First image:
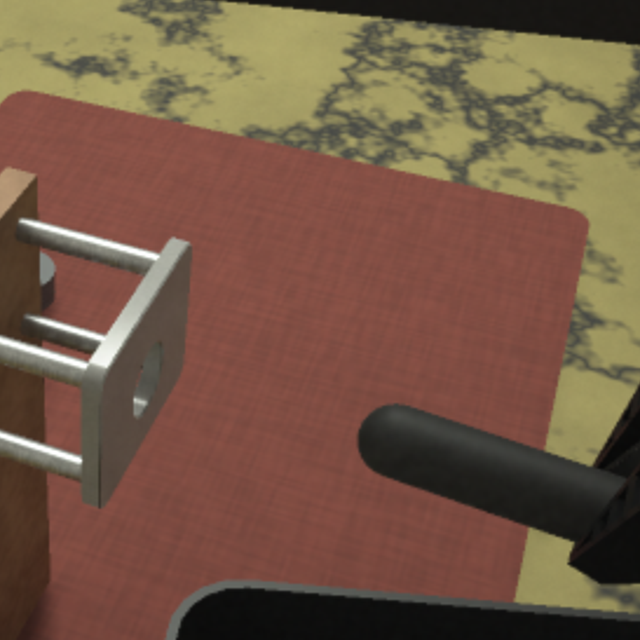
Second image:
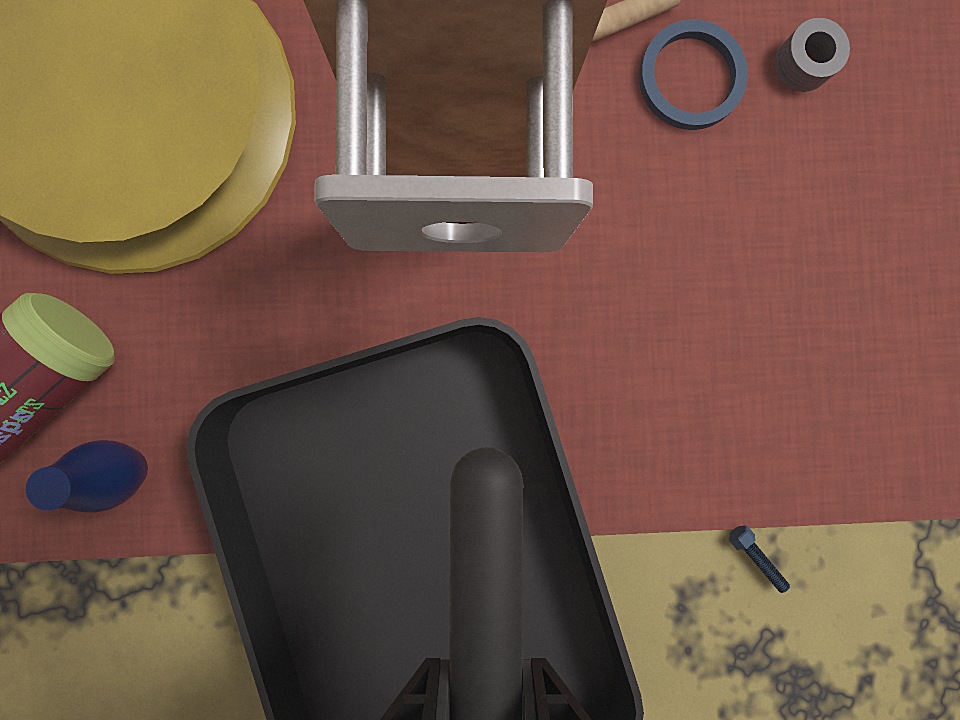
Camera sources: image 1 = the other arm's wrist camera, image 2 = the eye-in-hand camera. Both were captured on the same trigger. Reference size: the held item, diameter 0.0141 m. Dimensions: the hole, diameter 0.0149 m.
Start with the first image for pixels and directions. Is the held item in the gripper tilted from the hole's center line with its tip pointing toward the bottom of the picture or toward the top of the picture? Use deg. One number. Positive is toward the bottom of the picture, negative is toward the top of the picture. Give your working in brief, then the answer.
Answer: Tip at (359, 428)
30 mm back along its center line: (516, 481)
If it were straight, that would be at (518, 475)
The difference has a component of 6.6 px toward the bottom of the picture
At about 5.45 px/mm, that's 6.6 / 5.45 = 1.2 mm
Its back end leans asin(1.2 / 30) = 2° that way, so its tip points toward the top of the picture
Answer: -2
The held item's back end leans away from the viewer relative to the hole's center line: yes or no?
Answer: yes
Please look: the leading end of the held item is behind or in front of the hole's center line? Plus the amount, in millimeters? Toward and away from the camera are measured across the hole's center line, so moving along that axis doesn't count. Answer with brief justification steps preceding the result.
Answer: The first image: tip at (359, 428), hole at (148, 379)
The second image: tip at (486, 448), hole at (460, 233)
Let g be the gap along the axis, d the offset away from the first image's camera, and s the offset downward in the first image
s ≈ -2.5 mm
In the first image it looks 41.1 mm out along the axis: 0.97 g + 0.25 d = 41.1
In the second image it looks 5.0 mm across the axis (right is positive): 0.72 d - 0.7 s = 5.0
Solving: g = 41.2 mm, d = 4.5 mm
Answer: 4.5 mm behind
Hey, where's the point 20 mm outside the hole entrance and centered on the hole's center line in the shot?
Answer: (245, 408)
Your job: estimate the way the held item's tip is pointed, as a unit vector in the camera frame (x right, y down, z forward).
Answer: [-0.92, -0.33, 0.22]
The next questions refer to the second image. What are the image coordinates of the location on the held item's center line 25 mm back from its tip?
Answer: (486, 577)
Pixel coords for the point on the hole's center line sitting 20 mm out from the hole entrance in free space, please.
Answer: (460, 337)
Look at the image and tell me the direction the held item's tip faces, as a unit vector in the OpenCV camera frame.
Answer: [0.00, -1.00, -0.02]
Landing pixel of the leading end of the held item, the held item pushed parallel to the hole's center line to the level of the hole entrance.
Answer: (486, 235)
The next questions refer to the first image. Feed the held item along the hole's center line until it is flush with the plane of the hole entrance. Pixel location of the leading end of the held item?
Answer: (157, 369)
